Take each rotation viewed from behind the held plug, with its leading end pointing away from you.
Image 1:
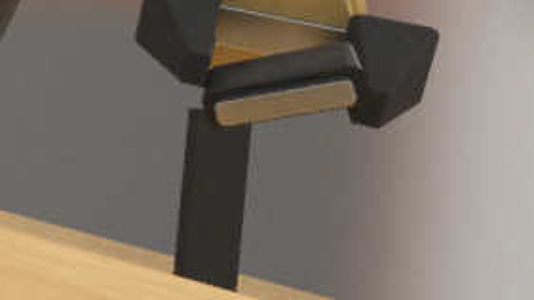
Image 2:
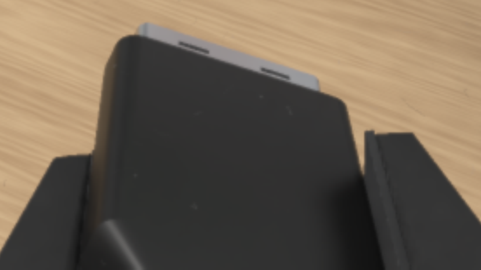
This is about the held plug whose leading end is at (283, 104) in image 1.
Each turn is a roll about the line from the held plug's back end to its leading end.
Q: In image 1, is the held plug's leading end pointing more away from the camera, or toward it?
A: toward
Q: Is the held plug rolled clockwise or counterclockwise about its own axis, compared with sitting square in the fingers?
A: clockwise
